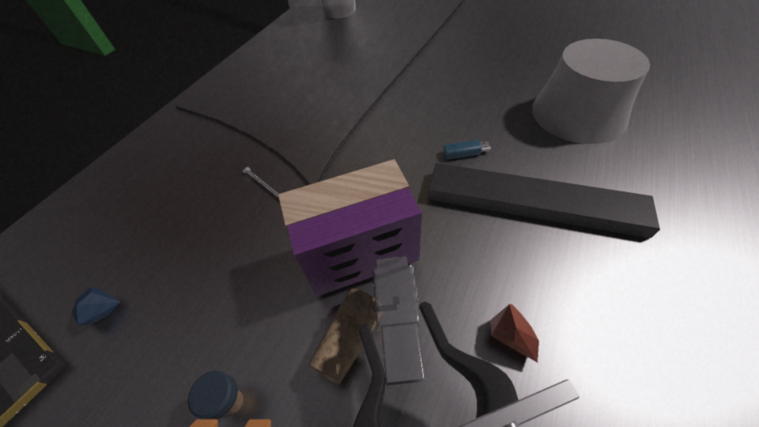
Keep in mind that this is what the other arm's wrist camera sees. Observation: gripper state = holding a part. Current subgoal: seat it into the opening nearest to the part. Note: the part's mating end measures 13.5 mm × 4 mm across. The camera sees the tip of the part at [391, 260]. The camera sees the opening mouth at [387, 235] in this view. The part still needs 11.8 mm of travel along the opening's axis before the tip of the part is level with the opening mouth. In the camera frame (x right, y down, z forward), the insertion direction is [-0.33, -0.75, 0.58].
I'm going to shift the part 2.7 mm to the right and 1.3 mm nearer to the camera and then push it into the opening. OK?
No. Tilt the part's tail end 14° to the right and 4° further from the camera, pivoting on its leading end. Then make that move, and slide it straight in.
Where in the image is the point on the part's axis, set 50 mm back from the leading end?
[405, 381]
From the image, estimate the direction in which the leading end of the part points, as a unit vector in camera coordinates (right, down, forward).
[-0.08, -0.78, 0.61]
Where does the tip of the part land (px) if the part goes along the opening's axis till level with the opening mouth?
[382, 239]
